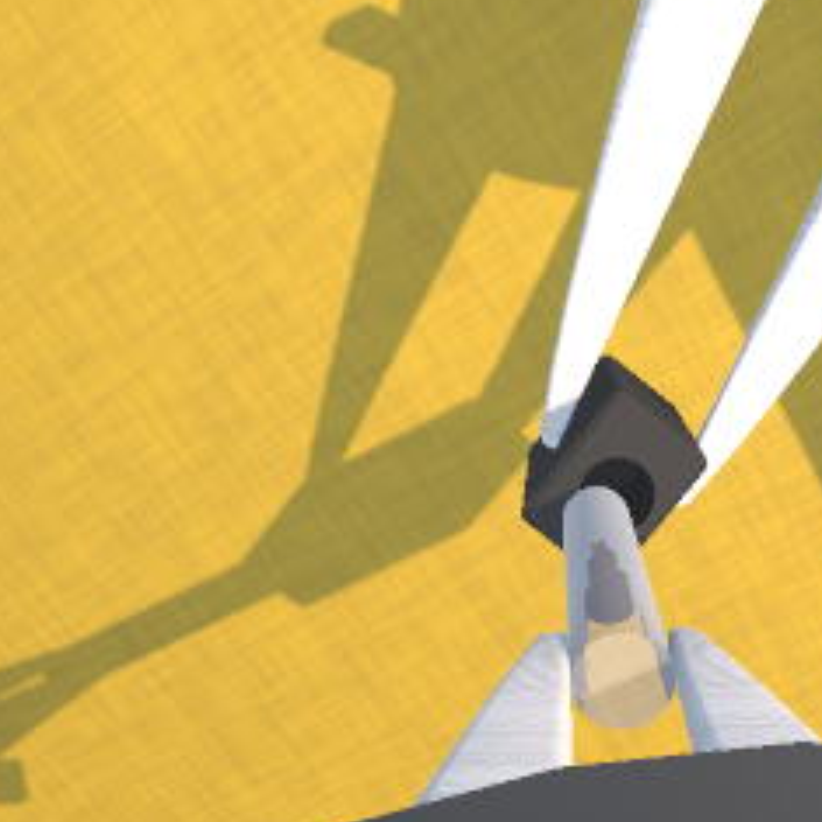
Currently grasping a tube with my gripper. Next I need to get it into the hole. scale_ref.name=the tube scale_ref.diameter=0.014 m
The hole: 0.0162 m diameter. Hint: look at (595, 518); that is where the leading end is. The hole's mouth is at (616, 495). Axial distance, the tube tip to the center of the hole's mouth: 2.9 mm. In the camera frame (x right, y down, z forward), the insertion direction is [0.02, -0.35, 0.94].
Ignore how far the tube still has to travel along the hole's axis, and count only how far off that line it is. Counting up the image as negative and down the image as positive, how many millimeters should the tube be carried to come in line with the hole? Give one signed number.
-4.2 mm
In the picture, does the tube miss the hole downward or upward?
It misses downward in the picture.
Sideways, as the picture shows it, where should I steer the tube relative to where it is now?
Further right
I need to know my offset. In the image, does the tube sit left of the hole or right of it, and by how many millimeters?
Left of it, 4.5 mm
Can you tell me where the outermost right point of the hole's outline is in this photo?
(655, 495)
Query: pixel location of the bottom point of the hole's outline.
(616, 532)
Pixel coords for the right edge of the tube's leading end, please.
(625, 518)
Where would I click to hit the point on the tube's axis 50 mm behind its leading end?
(606, 585)
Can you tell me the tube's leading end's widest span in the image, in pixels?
60 px
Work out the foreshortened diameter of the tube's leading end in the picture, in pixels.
58 px
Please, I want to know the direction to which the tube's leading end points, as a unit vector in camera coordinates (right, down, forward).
[0.01, -0.34, 0.94]
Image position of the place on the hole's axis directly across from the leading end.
(617, 498)
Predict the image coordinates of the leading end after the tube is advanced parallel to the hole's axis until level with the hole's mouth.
(595, 514)
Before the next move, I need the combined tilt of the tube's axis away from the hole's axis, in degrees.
1°
